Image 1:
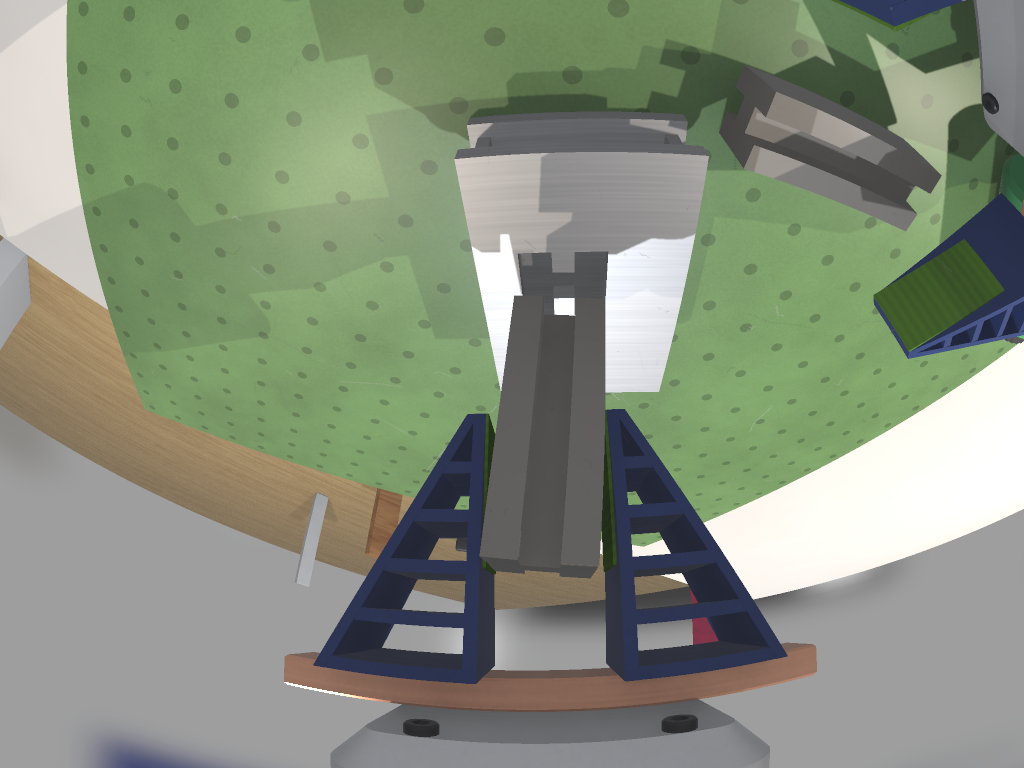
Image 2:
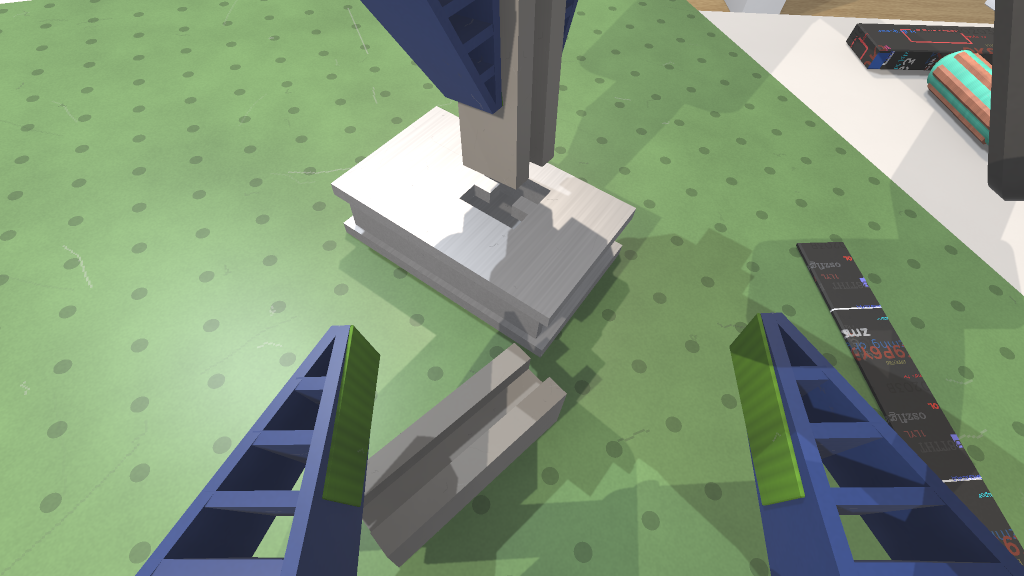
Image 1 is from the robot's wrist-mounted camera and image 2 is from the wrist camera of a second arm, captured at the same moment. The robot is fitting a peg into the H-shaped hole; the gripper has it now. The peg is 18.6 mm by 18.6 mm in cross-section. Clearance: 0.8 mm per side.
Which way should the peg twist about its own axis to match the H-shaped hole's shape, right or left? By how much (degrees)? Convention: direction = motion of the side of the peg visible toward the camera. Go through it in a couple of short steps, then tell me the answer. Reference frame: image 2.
Across its tip, its midline runs from [483, 149] to [535, 172]
Matched to the H-shaped hole, that would run from [482, 150] to [535, 172]
So it's rolled about 1° left
So: right, 1°
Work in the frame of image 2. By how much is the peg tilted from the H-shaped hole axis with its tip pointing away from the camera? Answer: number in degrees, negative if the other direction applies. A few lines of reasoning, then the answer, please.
If it were straight, the peg would be seen about 49° from end-on
It's seen about 55° from end-on
Its back end leans 55 - 49 = 6° away from the camera, so its tip points toward the camera
So: -6
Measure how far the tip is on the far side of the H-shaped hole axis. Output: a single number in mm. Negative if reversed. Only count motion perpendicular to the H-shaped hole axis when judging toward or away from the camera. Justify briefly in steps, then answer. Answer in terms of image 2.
Image 2: tip at [508, 161], H-shaped hole at [505, 194]
Image 1: tip at [559, 324], H-shaped hole at [563, 285]
Let g be the gap along the axis, d the offset away from image 2's camera, and s the offset to the right in image 2
s ≈ 0.2 mm
In image 2 it looks 9.5 mm out along the axis: 0.71 g + 0.7 d = 9.5
In image 1 it looks -1.1 mm across the axis (right is positive): -0.84 d - 0.54 s = -1.1
Solving: g = 12.2 mm, d = 1.2 mm
So: 1.2
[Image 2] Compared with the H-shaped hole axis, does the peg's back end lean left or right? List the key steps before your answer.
Tip at [508, 161]
30 mm back along its center line: [508, 56]
If it were straight, that would be at [515, 63]
The difference has a component of 7.1 px left
At about 4.16 px/mm, that's 7.1 / 4.16 = 1.7 mm
Its back end leans asin(1.7 / 30) = 3° that way, so its tip points right
So: left
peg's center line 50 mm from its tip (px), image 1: [541, 557]
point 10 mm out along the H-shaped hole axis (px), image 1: [564, 315]
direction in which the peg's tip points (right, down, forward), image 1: [0.11, -0.87, 0.49]
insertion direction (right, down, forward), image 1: [0.06, -0.81, 0.58]
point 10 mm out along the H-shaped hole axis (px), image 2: [507, 169]
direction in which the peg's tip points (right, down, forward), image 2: [-0.01, 0.65, 0.76]
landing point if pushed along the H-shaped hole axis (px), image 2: [506, 191]
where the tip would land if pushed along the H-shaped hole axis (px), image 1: [559, 286]
